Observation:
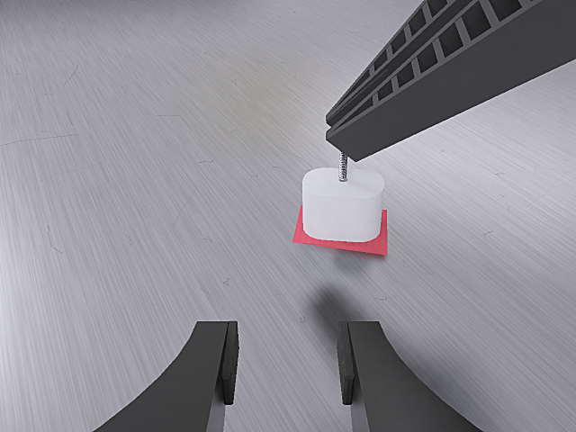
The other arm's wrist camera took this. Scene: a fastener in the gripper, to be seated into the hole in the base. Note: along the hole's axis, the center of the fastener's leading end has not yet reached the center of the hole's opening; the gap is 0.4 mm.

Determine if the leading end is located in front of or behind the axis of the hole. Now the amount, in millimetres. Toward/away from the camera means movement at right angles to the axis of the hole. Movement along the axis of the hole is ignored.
behind, 0.9 mm
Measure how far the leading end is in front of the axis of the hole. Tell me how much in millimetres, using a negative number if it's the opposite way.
-0.9
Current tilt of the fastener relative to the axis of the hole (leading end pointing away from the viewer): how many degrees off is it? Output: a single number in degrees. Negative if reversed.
11.1
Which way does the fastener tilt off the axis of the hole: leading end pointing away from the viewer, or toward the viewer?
away
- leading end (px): [342, 177]
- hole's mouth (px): [343, 179]
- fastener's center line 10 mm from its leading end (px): [343, 156]
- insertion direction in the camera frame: [0.03, 0.81, 0.58]
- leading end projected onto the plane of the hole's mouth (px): [342, 178]
